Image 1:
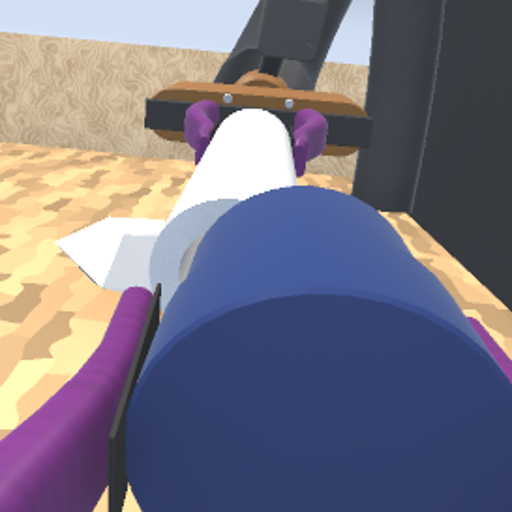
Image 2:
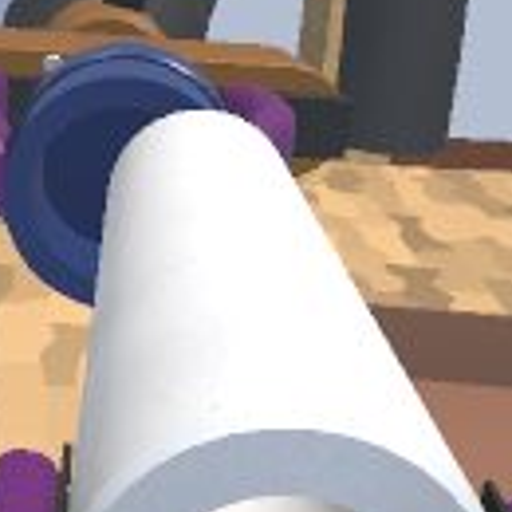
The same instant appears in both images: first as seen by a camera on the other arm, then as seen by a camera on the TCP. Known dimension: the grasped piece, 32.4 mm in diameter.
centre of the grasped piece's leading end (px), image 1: [229, 276]
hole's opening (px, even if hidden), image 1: [298, 294]
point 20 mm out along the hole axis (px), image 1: [294, 255]
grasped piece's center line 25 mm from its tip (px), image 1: [236, 234]
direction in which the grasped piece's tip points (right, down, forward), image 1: [-0.12, 0.33, -0.94]
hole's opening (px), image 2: [120, 197]
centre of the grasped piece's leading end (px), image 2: [198, 200]
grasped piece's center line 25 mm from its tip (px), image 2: [205, 236]
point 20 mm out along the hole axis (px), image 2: [118, 224]
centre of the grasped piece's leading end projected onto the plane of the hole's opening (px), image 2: [197, 197]
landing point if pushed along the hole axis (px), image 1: [228, 281]
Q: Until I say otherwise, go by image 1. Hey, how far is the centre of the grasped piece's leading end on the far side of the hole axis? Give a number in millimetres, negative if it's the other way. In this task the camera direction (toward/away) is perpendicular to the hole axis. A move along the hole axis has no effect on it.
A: -2
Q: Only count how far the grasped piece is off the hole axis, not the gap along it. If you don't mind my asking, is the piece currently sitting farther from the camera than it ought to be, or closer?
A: closer
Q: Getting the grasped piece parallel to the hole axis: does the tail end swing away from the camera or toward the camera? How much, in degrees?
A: 0 degrees
